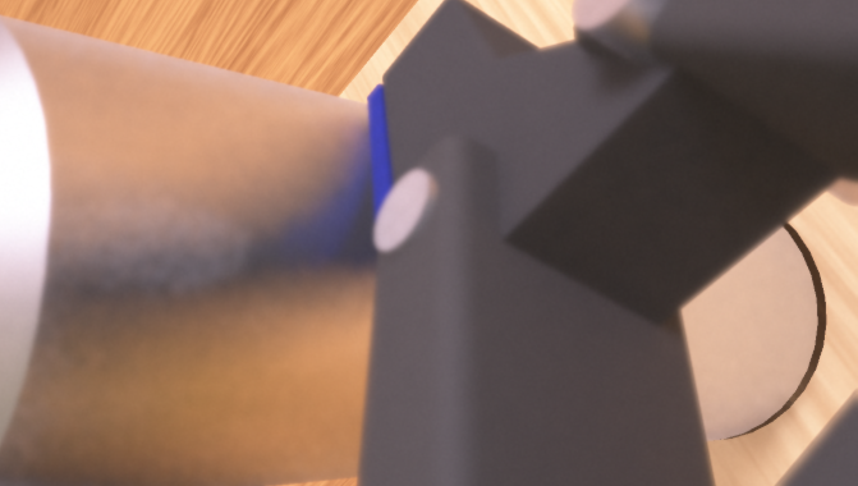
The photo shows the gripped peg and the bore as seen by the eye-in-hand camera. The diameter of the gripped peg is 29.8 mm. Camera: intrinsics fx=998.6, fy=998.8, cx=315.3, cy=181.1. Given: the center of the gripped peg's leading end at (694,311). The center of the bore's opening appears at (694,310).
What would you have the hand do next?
It's lined up and straight, so guide it straight in.
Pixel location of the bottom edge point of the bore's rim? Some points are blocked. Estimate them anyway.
(690,438)
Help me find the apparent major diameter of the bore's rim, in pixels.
256
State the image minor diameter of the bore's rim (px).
238
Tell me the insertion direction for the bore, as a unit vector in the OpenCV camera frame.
[0.75, 0.12, 0.65]
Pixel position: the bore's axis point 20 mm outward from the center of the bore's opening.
(601,303)
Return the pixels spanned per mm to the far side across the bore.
7.9
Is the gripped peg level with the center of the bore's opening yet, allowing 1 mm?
yes
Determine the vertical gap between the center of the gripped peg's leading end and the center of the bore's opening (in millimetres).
0
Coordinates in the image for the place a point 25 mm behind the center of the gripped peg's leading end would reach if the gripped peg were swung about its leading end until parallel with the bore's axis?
(573,303)
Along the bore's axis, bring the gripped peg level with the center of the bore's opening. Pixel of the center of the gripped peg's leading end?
(695,311)
